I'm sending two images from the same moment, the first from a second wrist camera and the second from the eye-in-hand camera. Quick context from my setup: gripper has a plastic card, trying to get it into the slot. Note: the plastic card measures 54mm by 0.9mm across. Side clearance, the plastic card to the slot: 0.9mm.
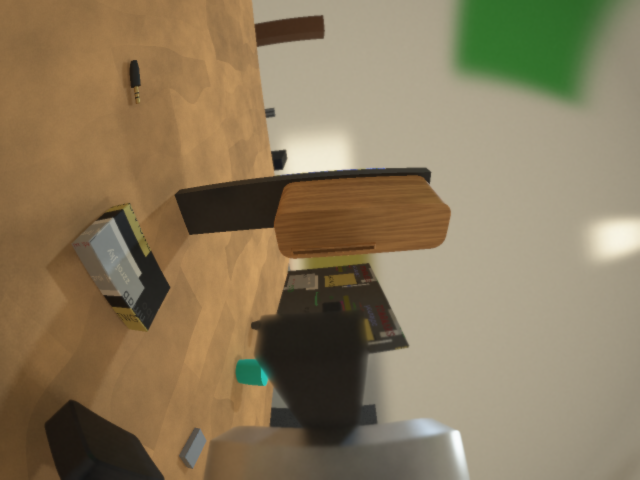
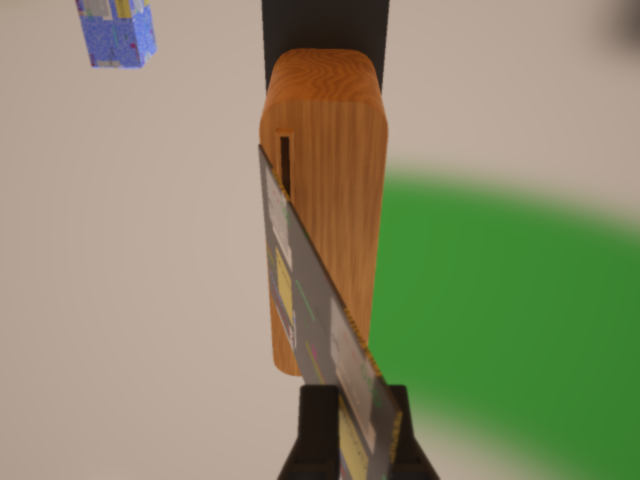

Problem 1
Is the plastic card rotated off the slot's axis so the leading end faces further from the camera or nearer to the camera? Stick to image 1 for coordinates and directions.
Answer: further
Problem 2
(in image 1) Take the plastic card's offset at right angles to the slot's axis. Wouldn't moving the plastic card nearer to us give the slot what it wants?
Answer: Yes
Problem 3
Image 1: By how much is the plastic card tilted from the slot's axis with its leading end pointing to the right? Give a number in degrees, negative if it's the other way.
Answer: -1
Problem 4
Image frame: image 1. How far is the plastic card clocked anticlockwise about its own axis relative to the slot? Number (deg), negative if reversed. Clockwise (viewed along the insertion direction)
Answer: 1
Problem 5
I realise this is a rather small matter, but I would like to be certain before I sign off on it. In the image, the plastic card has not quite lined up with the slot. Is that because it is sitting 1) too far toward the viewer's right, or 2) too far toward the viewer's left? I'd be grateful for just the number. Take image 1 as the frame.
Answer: 2
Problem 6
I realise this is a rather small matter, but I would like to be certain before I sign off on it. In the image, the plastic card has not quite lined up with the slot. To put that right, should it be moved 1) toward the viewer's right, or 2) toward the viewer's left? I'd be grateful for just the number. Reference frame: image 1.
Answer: 1
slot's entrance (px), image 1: (333, 250)
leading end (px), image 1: (328, 267)
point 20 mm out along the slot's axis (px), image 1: (335, 270)
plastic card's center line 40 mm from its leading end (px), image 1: (331, 296)
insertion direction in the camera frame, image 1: [-0.01, -0.58, 0.82]
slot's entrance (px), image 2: (287, 216)
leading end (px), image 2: (265, 224)
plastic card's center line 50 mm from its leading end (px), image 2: (319, 349)
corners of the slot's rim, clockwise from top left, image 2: (280, 136), (289, 136), (292, 281), (285, 281)
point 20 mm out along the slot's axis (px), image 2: (282, 254)
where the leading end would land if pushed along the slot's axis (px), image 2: (269, 204)
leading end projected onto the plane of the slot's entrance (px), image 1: (328, 257)
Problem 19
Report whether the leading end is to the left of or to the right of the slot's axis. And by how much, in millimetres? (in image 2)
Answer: left, 6.1 mm
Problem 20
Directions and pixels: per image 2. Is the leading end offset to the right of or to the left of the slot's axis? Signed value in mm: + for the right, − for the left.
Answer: -6.1
